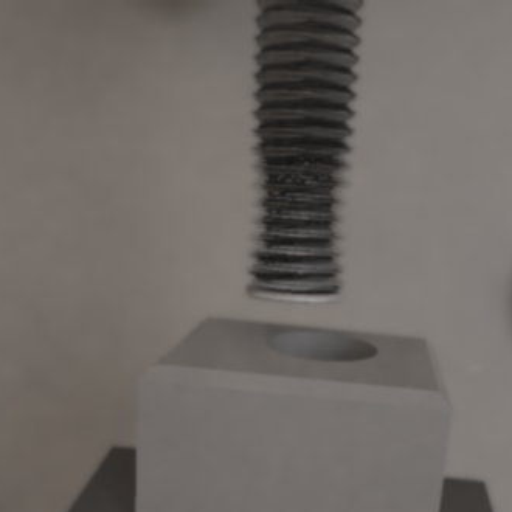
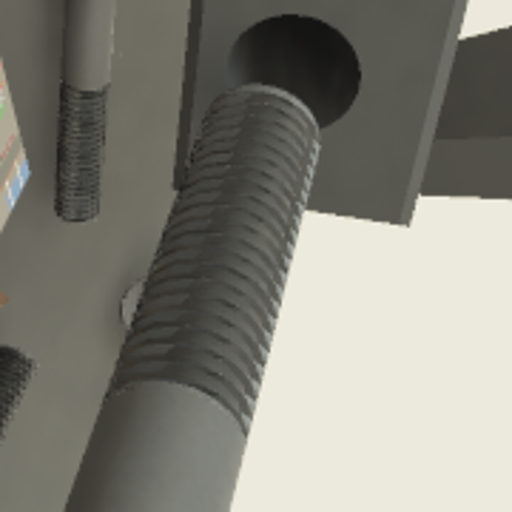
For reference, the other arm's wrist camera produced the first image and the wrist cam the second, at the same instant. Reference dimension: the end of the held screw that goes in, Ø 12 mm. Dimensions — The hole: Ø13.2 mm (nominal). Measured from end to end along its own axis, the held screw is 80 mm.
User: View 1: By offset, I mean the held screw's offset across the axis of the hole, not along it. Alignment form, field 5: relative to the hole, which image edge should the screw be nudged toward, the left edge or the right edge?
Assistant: Right edge
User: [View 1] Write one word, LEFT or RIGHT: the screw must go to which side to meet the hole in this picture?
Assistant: RIGHT
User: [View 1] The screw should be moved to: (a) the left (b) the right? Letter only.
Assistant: b
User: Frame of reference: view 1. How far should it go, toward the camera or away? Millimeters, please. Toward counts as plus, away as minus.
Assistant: +2.4 mm
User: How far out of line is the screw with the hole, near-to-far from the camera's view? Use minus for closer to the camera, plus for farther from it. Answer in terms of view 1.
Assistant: +2.4 mm
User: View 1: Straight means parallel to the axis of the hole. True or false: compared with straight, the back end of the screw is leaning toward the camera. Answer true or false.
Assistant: false
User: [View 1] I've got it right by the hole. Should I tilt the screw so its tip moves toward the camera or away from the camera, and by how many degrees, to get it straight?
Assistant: Tip away from the camera, 4°
